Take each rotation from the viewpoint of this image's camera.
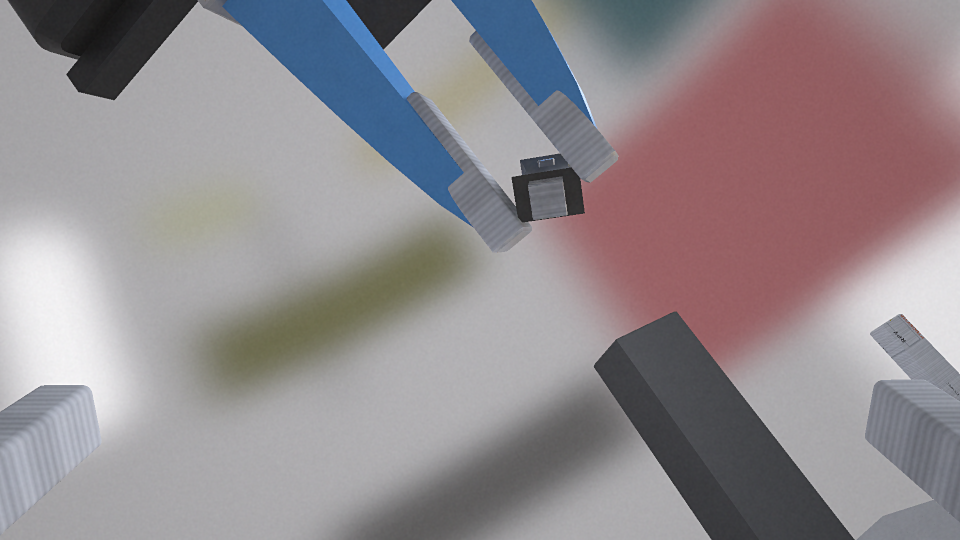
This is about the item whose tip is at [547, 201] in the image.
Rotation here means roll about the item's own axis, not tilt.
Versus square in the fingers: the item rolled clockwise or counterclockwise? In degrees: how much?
Clockwise, 32 degrees
